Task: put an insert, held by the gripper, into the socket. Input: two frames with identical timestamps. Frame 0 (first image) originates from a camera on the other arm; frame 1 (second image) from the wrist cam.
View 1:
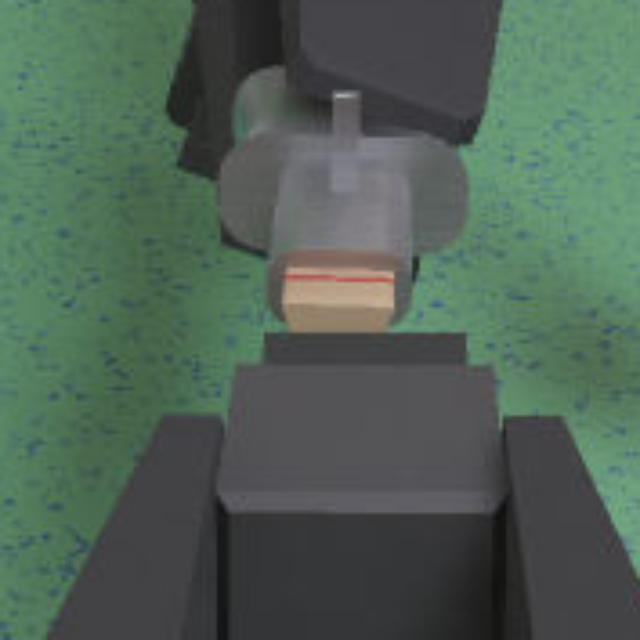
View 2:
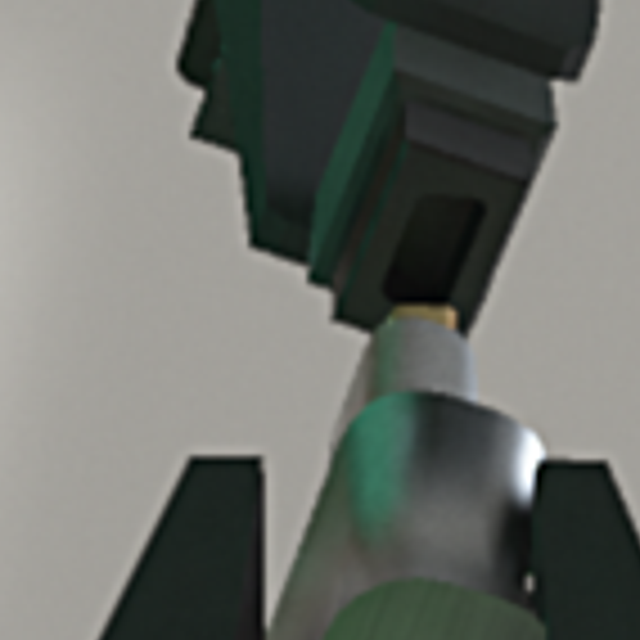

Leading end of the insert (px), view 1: [337, 325]
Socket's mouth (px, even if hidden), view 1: [365, 388]
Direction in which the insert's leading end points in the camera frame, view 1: [0.00, 0.21, -0.98]
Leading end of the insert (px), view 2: [403, 360]
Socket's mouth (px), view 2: [431, 254]
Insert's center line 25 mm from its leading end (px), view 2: [397, 586]
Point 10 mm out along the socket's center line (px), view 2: [430, 323]
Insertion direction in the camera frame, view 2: [-0.02, -0.25, 0.97]
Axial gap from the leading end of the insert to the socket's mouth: 11.3 mm
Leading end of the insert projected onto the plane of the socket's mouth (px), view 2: [405, 279]
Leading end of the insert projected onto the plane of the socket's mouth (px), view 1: [333, 400]
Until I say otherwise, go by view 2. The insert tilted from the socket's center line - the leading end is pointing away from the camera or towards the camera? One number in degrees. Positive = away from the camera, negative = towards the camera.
0.0
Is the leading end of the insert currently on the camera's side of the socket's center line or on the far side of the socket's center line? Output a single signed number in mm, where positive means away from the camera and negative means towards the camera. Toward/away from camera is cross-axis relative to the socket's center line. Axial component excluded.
1.8
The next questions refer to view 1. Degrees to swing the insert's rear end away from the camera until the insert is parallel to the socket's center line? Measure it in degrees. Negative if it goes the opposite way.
0.0
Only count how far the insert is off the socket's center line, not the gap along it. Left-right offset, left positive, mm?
2.2 mm
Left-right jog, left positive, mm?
-2.2 mm
